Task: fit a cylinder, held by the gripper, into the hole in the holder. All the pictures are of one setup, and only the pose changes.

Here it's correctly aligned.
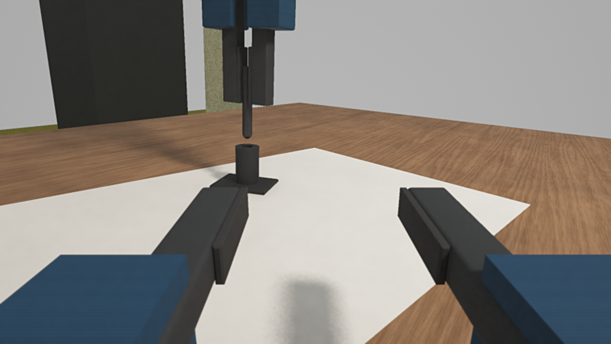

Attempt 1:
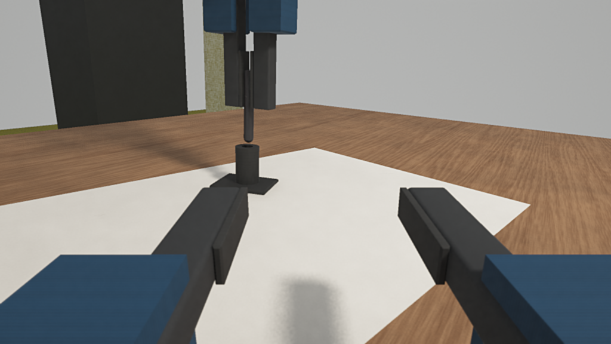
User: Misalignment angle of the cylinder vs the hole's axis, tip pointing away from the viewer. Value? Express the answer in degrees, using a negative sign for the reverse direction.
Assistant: 0

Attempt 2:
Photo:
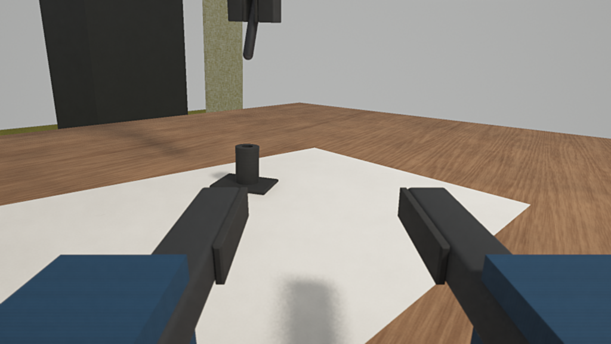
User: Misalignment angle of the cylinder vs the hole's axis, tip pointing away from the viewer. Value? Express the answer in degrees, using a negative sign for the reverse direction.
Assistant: -6
